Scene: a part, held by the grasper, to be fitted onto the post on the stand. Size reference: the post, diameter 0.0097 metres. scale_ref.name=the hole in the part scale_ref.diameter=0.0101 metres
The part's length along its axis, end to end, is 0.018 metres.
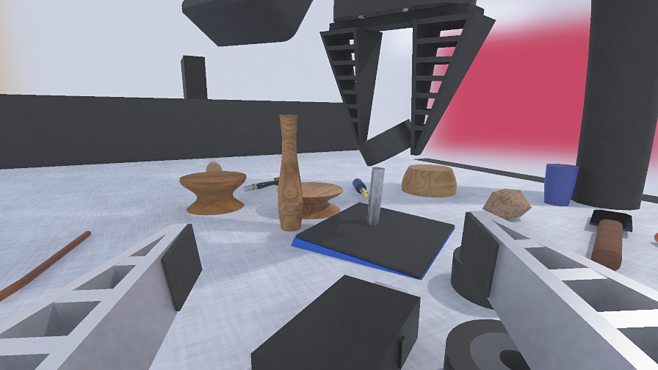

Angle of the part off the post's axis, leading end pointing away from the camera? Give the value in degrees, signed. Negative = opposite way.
-3
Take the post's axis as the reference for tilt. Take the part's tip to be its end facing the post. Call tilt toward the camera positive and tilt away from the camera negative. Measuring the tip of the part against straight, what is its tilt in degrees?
+3°
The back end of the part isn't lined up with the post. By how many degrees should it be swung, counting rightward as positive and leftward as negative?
+33°
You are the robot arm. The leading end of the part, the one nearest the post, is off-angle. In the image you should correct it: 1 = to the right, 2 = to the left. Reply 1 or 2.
2
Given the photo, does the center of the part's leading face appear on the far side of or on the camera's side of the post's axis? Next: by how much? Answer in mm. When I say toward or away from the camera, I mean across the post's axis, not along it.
Hard to tell from this view: probably between 14.0 mm to the camera's side and 3.0 mm to the far side. A closer look or another angle would help.
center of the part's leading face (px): (393, 153)
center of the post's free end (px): (378, 168)
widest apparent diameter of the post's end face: 13 px
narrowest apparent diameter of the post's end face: 2 px
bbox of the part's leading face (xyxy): [367, 140, 419, 166]
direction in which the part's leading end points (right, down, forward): [0.46, 0.88, 0.08]
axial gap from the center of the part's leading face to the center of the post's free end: 12.9 mm
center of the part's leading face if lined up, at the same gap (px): (380, 151)
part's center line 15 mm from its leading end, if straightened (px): (395, 133)
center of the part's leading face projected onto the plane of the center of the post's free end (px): (391, 170)
